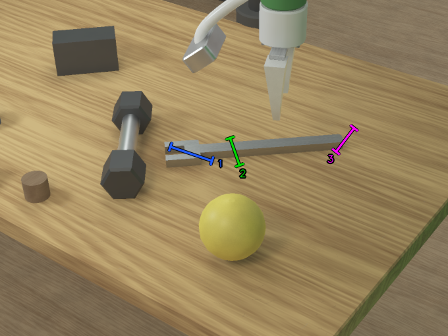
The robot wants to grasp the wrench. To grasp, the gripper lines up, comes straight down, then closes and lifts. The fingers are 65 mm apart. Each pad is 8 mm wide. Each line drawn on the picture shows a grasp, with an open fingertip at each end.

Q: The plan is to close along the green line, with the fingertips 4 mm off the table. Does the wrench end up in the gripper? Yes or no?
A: Yes
